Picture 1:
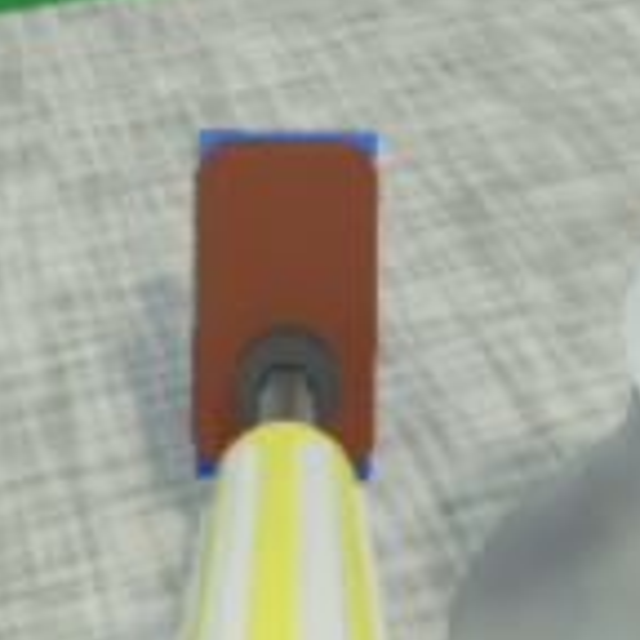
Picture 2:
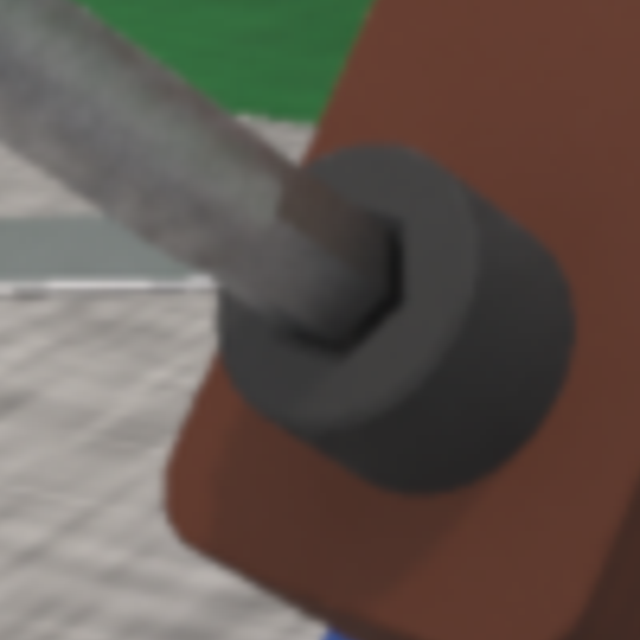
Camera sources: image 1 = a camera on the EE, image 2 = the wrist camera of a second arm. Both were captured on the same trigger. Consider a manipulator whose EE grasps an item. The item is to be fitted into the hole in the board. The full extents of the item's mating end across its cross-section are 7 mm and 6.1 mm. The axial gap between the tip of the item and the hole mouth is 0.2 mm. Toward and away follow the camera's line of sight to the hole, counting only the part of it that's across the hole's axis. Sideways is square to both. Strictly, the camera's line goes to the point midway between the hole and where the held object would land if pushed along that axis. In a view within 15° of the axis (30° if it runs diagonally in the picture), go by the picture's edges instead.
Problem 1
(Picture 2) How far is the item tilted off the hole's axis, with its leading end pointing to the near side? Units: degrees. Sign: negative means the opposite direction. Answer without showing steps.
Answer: 0
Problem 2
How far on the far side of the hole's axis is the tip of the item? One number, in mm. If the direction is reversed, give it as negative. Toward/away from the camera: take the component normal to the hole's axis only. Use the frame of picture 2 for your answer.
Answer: 0.0
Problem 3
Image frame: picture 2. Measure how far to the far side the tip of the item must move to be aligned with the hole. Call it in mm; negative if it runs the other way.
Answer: 0.0
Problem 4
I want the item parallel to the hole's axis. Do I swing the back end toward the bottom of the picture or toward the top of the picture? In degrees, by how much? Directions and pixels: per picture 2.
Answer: 0°
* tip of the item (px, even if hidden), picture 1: (286,391)
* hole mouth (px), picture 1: (286,390)
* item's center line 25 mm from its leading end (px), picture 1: (285,444)
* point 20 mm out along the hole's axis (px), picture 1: (285,432)
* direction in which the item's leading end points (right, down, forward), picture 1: [0.04, -0.03, 1.00]
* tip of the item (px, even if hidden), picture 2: (337,280)
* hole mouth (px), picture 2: (338,281)
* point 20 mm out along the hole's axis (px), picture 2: (92,111)
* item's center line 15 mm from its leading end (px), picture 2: (156,154)
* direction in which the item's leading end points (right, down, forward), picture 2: [0.64, 0.45, 0.63]
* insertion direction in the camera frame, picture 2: [0.64, 0.45, 0.63]
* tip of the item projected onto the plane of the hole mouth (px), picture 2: (338,281)
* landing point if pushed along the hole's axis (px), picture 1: (286,390)
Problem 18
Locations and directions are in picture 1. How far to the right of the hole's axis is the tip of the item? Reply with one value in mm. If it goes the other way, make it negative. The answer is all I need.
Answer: 0.0
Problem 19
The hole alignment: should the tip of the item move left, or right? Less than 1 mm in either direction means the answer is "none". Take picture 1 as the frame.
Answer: none
